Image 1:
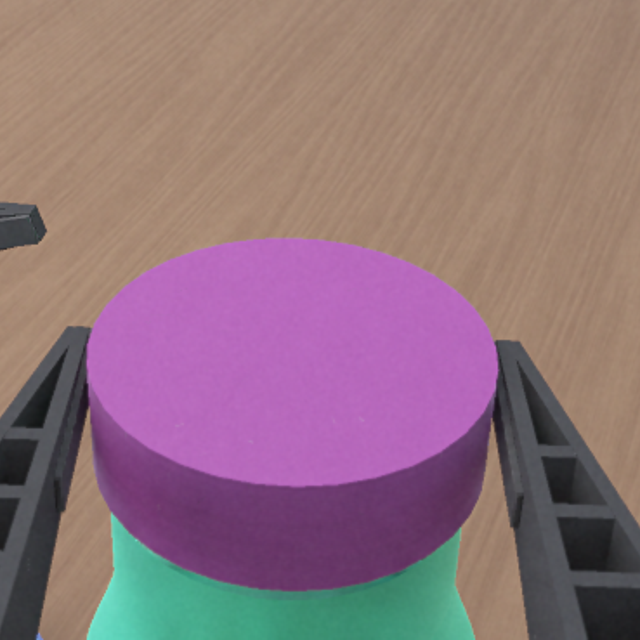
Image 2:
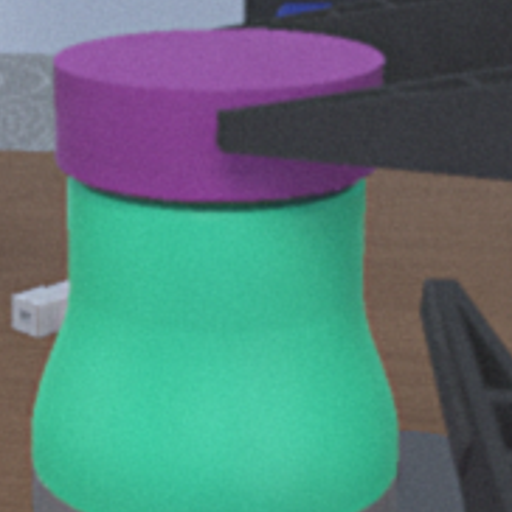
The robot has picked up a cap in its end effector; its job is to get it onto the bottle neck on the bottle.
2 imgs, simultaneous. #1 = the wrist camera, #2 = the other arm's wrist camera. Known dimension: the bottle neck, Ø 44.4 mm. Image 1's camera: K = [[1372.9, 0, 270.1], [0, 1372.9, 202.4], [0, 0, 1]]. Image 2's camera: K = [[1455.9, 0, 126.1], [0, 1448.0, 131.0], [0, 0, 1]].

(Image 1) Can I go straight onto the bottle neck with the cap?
Yes. It's lined up and straight, so slide it straight on.
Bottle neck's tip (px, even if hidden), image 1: [287, 459]
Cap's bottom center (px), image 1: [289, 447]
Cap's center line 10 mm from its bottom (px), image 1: [291, 382]
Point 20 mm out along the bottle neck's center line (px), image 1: [291, 329]
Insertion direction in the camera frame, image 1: [-0.02, 0.86, 0.51]
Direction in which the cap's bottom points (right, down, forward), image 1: [-0.02, 0.86, 0.51]
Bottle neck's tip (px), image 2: [215, 171]
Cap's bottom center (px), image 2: [216, 157]
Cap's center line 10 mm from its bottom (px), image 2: [217, 91]
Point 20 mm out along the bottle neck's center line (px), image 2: [216, 40]
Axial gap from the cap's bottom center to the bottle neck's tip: 2.2 mm
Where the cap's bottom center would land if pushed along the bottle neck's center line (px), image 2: [216, 171]
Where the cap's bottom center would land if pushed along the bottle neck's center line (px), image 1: [288, 460]
